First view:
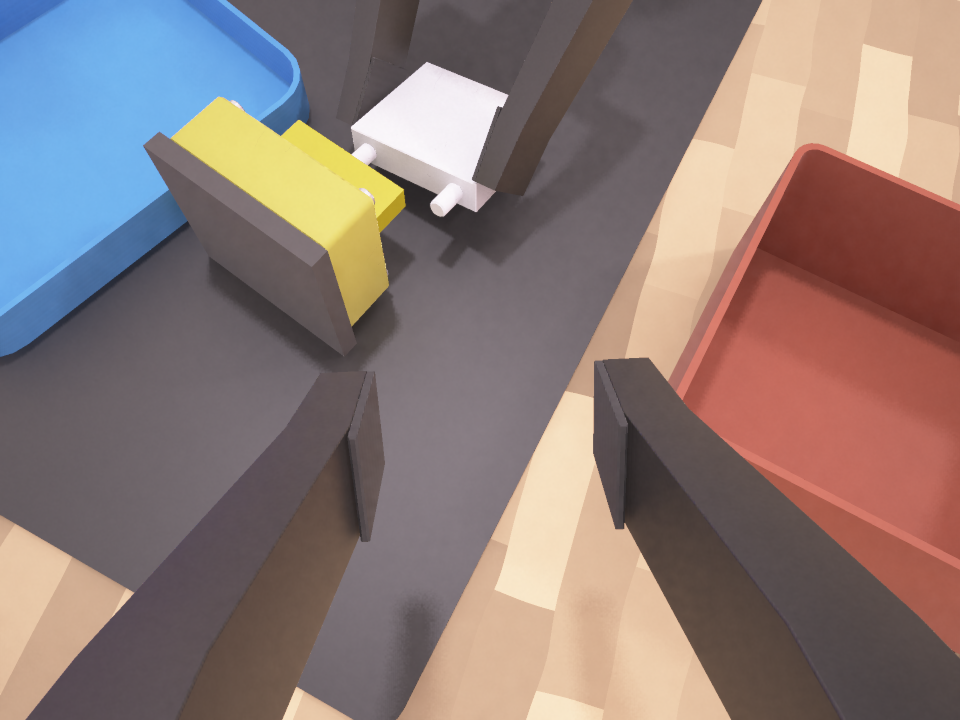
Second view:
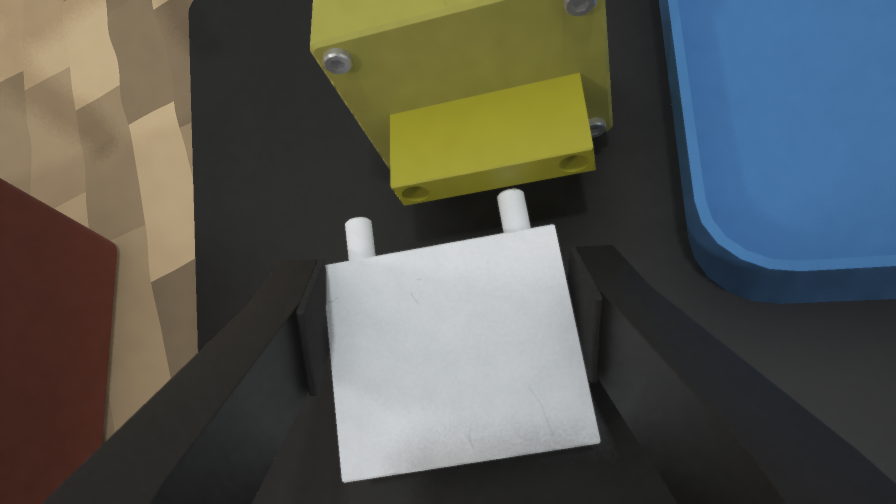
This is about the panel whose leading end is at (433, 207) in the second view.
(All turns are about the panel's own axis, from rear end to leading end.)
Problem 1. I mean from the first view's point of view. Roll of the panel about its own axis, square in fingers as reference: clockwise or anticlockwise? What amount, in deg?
6° clockwise
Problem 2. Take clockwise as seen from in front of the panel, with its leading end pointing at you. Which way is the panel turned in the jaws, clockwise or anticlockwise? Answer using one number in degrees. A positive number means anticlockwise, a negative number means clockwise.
-6
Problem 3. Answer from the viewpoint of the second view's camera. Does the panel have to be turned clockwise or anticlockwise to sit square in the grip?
clockwise
